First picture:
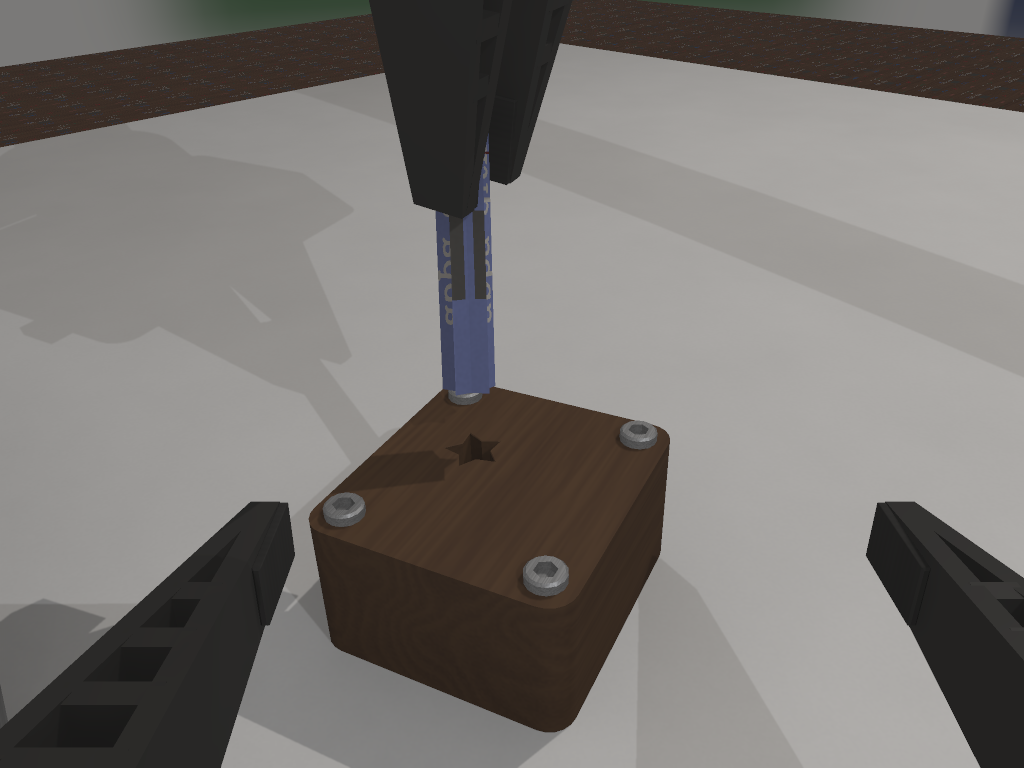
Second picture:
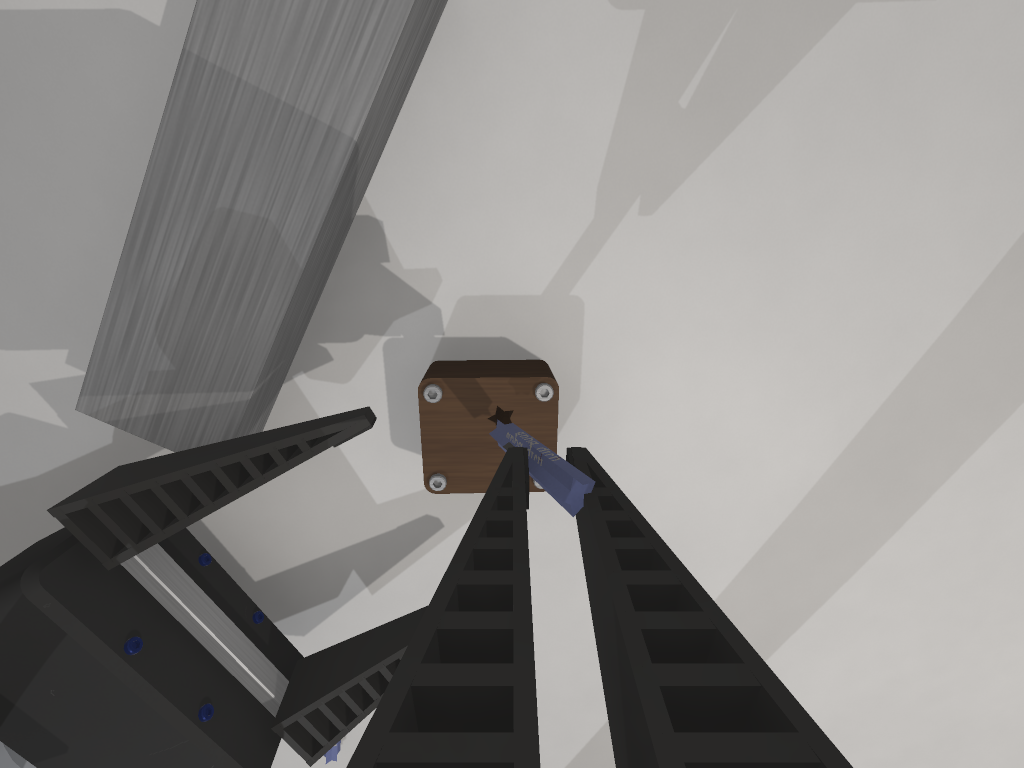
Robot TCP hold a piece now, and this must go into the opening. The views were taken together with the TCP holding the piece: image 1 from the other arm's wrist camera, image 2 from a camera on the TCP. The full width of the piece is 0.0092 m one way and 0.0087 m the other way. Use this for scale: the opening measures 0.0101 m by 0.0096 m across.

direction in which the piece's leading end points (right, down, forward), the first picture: [0.02, 0.97, 0.22]
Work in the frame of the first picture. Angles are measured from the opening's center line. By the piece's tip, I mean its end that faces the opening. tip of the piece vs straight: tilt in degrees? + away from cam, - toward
-18°
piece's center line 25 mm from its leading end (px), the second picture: (527, 453)
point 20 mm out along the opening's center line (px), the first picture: (468, 351)
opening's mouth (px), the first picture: (473, 449)
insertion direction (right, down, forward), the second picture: [-0.04, -0.30, 0.95]
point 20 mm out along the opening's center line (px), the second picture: (503, 441)
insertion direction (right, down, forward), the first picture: [0.02, 0.86, 0.51]
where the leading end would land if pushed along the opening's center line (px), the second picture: (501, 418)
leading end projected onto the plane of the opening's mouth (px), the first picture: (473, 449)
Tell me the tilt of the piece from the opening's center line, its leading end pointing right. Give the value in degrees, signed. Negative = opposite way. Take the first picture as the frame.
-1
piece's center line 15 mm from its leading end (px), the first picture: (467, 302)
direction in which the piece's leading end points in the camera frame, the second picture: [-0.31, -0.15, 0.94]
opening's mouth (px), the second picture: (501, 418)
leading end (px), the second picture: (502, 432)
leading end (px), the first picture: (470, 389)
